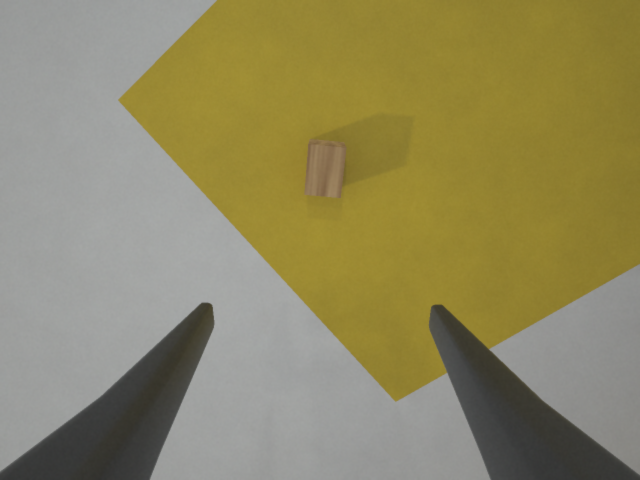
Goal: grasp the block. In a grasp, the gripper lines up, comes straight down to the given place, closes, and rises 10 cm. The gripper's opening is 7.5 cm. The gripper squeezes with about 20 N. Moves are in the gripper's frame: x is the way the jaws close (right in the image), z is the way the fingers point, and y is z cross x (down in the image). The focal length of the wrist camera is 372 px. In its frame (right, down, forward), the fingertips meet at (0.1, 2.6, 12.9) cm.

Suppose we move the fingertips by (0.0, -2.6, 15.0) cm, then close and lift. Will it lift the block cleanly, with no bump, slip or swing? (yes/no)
yes

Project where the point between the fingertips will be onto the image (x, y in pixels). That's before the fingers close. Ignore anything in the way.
(322, 164)

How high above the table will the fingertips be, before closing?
1.1 cm
